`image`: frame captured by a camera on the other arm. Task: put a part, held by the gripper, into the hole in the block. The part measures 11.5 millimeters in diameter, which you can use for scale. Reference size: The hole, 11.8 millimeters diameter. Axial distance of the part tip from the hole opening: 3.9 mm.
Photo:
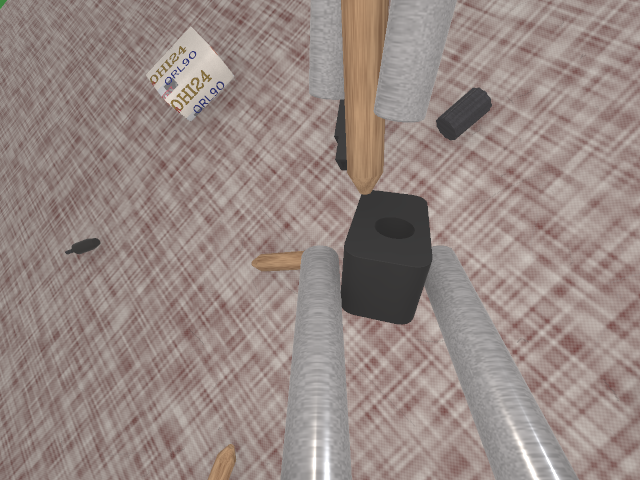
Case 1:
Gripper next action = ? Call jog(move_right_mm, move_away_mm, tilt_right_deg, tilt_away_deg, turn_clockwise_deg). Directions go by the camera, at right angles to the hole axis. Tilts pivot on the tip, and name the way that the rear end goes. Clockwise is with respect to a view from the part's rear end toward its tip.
jog(10.5, -13.0, 7, -4, 0)
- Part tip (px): (365, 192)
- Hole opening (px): (394, 227)
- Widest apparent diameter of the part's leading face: 11 px
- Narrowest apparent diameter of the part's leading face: 4 px
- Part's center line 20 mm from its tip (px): (365, 127)
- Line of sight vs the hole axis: 59°
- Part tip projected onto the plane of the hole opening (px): (364, 203)
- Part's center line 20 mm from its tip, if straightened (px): (372, 128)
